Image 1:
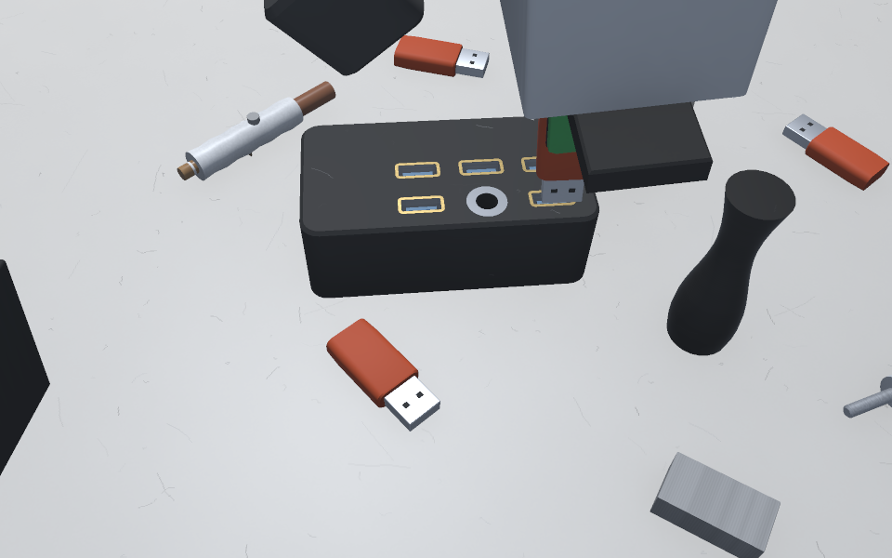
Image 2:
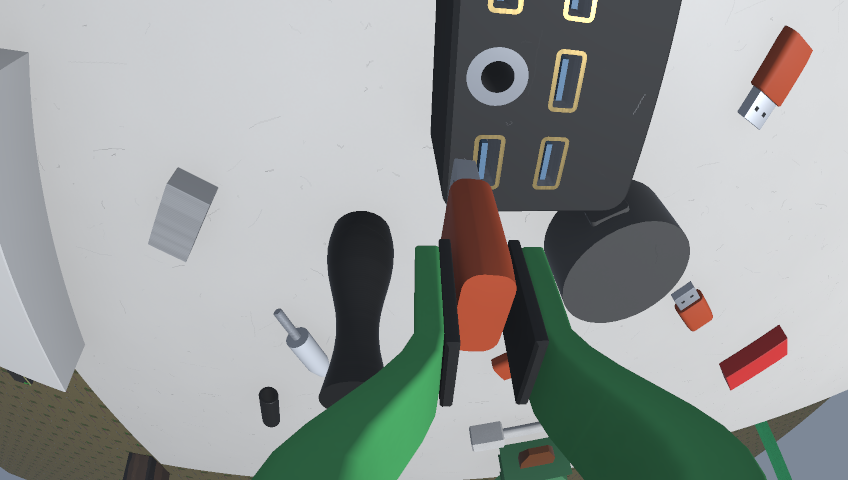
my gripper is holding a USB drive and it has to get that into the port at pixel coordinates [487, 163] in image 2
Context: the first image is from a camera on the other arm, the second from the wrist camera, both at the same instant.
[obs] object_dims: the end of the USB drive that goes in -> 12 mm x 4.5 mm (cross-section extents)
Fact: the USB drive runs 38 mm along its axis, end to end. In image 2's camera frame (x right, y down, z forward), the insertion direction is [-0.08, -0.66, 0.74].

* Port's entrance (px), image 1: [551, 197]
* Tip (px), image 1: [561, 197]
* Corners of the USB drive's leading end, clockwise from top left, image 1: [540, 192], [580, 190], [581, 202], [541, 203]
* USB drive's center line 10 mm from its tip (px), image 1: [563, 175]
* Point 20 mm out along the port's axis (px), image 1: [560, 150]
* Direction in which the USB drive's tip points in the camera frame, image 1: [0.05, 0.55, 0.83]
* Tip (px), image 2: [460, 184]
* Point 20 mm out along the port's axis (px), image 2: [507, 217]
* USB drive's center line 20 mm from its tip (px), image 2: [469, 240]
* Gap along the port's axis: 7.8 mm
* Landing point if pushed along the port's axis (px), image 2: [455, 165]
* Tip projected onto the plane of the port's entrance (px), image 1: [557, 214]
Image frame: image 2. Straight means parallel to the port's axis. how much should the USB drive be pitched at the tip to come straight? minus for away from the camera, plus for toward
+6.0°
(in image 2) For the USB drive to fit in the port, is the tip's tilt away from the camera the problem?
Yes
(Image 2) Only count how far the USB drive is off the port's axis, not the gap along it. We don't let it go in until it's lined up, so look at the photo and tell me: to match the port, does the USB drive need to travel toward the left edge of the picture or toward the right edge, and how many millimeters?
Toward the right edge, 7.0 mm
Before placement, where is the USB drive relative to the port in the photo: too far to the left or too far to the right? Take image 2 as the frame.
It's too far to the left.
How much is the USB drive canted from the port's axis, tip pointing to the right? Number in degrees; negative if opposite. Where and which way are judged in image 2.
1.8
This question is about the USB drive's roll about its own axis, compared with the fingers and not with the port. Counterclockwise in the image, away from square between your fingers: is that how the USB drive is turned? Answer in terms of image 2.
No
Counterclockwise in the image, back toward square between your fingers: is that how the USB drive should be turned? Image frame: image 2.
Yes
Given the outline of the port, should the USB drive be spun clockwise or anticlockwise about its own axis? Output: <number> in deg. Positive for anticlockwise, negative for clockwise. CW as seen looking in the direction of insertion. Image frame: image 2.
5.3
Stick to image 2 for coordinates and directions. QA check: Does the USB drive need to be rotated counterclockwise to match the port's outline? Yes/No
Yes
